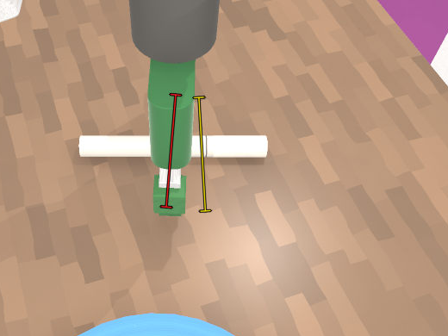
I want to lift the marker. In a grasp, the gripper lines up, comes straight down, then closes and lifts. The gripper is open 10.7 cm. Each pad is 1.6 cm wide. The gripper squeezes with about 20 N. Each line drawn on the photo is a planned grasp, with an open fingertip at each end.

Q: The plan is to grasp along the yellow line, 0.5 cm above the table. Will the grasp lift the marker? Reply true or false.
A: true
